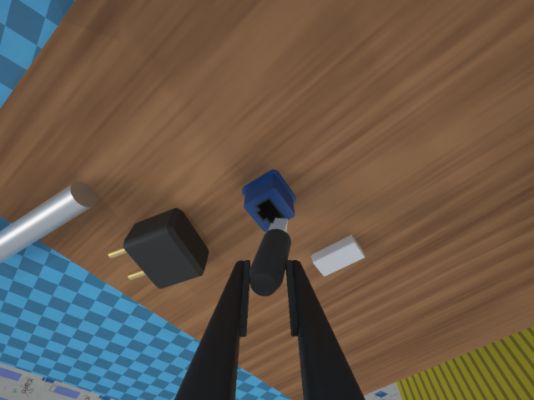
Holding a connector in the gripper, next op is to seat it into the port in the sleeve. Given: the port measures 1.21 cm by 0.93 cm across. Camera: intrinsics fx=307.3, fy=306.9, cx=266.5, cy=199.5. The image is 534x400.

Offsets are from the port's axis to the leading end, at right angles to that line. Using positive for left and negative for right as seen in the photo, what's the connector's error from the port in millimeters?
-6 mm

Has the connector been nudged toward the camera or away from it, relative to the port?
Away from it

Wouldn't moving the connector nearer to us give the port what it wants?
Yes

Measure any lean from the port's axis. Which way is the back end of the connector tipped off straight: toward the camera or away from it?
The back end is tipped toward the camera.

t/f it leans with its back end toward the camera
true

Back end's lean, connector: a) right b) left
b

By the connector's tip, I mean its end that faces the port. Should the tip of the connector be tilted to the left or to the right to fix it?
The tip should be tilted to the left.

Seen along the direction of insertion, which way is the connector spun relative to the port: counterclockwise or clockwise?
It's spun clockwise.

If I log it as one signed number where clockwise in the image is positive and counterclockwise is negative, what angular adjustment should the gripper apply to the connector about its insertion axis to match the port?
-33°

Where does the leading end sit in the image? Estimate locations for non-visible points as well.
[281, 228]

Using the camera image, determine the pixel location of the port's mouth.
[269, 211]

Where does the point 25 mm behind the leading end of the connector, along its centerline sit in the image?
[273, 251]

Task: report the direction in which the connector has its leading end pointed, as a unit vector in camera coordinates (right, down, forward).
[0.18, -0.34, 0.93]

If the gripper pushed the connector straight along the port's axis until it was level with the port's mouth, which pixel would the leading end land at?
[281, 226]

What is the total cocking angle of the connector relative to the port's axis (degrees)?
15
